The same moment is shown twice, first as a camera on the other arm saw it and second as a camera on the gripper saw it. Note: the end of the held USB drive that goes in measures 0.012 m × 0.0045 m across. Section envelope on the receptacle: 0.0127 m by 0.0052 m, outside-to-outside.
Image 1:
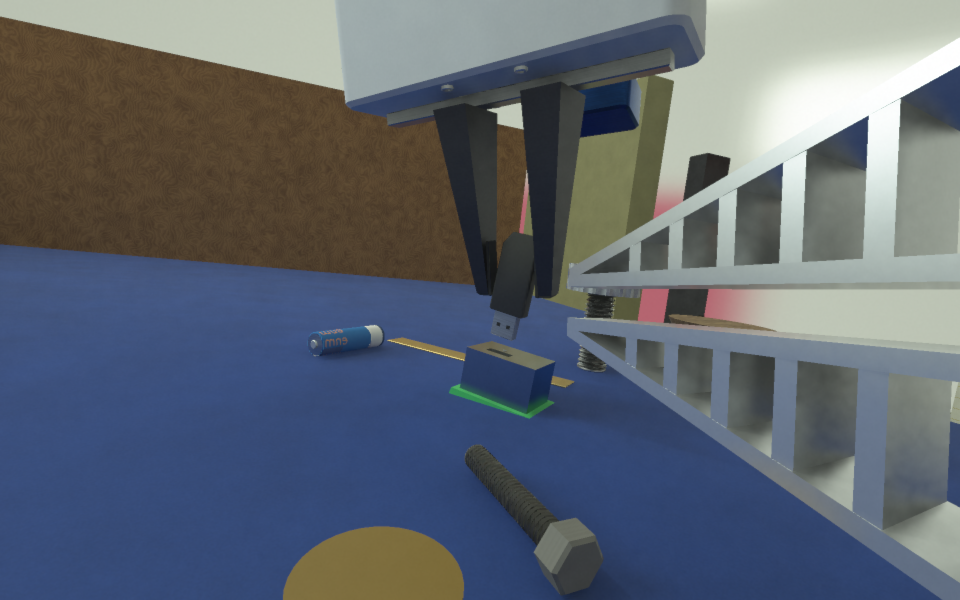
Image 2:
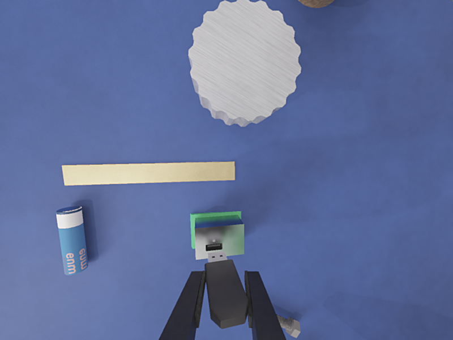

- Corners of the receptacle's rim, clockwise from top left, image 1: (485, 349), (491, 348), (513, 355), (508, 357)
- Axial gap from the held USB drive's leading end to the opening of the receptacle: 8.5 mm
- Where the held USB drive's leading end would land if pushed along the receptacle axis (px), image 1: (499, 353)

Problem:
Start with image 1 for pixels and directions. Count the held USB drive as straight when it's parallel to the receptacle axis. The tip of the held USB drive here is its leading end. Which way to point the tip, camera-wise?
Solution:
Toward the camera.

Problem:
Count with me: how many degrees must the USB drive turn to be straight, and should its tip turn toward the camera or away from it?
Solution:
3 degrees, toward the camera.
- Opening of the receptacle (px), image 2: (214, 247)
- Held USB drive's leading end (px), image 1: (502, 336)
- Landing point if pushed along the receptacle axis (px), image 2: (214, 248)
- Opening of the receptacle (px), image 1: (499, 352)
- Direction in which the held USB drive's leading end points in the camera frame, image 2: [-0.22, -0.15, 0.96]

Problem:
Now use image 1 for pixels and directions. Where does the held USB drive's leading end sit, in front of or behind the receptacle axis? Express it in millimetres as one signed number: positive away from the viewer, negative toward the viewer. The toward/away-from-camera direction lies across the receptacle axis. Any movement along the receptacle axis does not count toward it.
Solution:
-1.1

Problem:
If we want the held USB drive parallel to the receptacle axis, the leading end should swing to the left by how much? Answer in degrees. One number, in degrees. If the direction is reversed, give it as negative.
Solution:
-2

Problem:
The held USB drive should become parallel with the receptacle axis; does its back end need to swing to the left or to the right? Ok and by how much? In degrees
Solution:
2° left
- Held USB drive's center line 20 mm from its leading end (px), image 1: (511, 296)
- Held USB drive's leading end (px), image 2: (216, 254)
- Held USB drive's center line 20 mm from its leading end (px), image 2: (221, 274)

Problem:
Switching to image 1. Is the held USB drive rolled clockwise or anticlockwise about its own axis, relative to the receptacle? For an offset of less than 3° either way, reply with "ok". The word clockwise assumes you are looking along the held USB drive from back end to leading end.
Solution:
ok
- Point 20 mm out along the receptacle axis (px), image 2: (216, 263)
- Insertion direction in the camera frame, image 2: [-0.18, -0.13, 0.98]

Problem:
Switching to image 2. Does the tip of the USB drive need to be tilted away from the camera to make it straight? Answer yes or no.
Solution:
yes

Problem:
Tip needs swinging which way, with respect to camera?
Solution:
Away from the camera.
